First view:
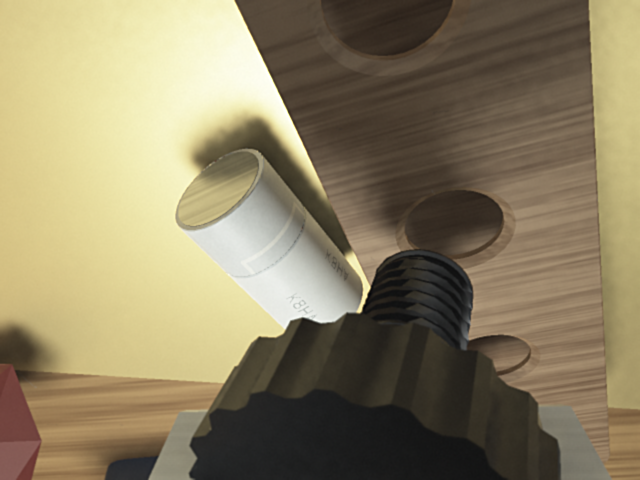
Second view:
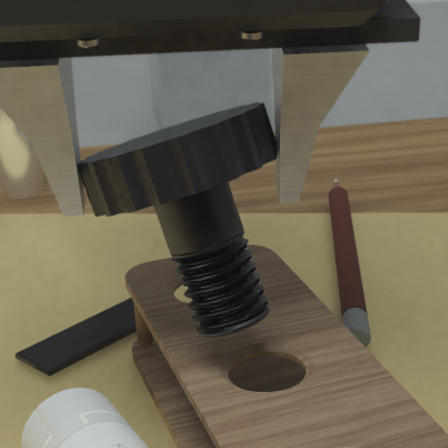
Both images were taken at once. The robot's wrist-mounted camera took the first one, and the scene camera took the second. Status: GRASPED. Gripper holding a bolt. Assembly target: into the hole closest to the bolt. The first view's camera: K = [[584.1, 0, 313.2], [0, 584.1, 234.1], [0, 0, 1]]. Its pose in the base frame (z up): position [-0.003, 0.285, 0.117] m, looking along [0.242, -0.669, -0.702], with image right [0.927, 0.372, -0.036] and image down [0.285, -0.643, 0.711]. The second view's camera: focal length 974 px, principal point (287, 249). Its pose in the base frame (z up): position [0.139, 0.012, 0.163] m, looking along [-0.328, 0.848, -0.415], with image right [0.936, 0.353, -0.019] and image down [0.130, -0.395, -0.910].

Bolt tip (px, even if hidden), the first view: (423, 288)
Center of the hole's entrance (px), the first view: (454, 231)
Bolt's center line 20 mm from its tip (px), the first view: (404, 359)
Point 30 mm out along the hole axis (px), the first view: (477, 353)
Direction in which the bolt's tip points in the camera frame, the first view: [0.31, -0.52, 0.80]
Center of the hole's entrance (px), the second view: (266, 366)
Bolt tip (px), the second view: (234, 322)
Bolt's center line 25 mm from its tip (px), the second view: (203, 230)
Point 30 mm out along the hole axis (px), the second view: (263, 263)
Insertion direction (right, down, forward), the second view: [0.02, 0.91, 0.42]
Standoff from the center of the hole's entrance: 14.3 mm
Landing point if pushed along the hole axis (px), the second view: (237, 370)
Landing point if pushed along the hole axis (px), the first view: (416, 236)

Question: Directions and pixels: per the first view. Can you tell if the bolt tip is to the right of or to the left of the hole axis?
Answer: Left

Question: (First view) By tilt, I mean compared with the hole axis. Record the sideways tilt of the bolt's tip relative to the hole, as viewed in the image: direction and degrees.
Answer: Right, 13°

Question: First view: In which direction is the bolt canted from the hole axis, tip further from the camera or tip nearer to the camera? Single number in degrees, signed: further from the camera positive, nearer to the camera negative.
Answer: 16

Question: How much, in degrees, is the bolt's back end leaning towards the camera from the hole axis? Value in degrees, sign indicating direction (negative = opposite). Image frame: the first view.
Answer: 16
